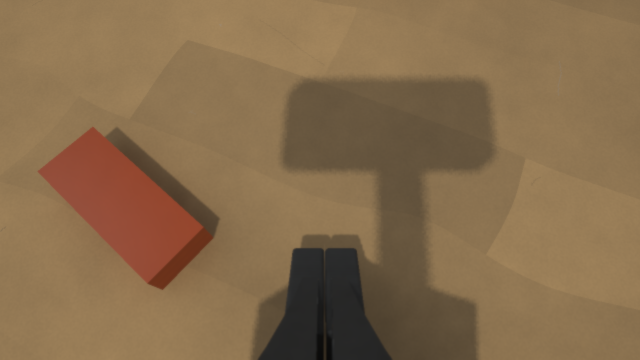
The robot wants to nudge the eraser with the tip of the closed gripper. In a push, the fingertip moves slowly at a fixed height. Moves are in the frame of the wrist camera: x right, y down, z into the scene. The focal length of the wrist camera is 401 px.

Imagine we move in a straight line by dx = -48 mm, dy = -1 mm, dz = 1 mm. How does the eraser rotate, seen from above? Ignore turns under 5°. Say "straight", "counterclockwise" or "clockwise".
clockwise
